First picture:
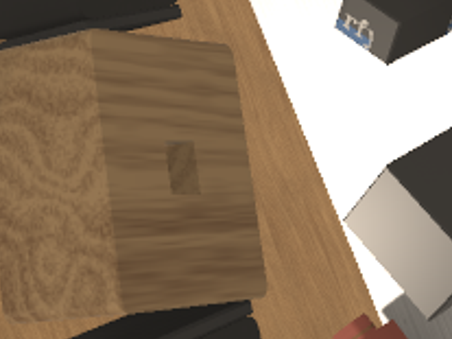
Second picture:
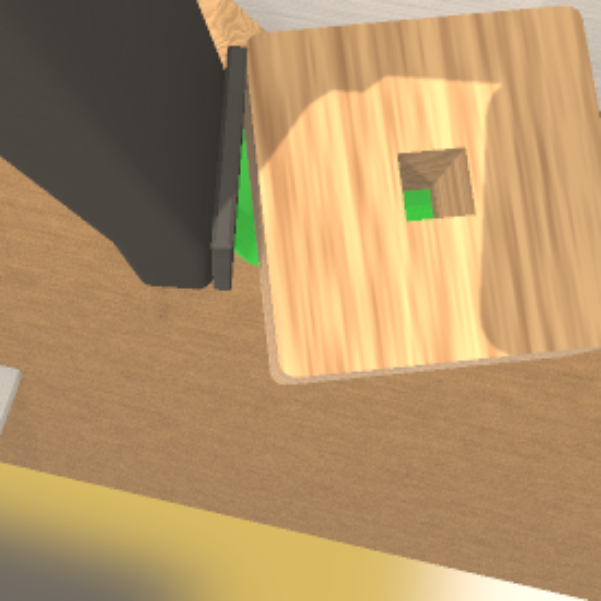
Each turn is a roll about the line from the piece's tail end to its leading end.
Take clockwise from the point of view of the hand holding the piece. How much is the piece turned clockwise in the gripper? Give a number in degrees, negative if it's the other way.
-9.9

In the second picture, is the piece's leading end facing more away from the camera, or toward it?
Away

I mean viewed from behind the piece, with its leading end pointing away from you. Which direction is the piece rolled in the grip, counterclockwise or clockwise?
Counterclockwise

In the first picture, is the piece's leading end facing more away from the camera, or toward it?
Toward
